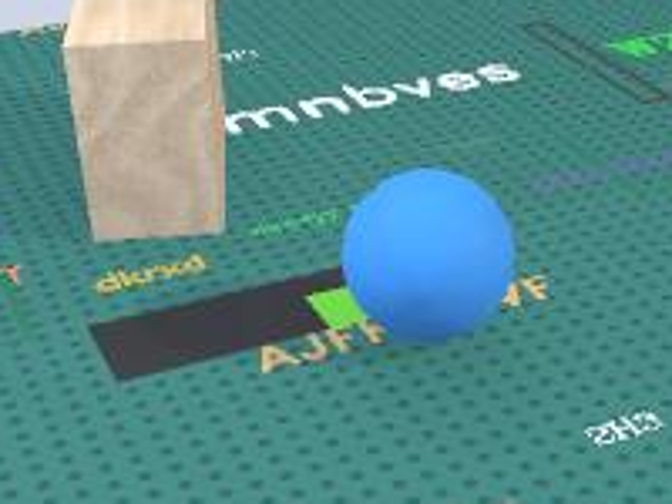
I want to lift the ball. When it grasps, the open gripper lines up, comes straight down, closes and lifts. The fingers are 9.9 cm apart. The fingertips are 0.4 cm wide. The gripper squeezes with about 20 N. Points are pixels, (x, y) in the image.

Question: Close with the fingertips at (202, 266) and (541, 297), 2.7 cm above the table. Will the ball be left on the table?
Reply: Yes.
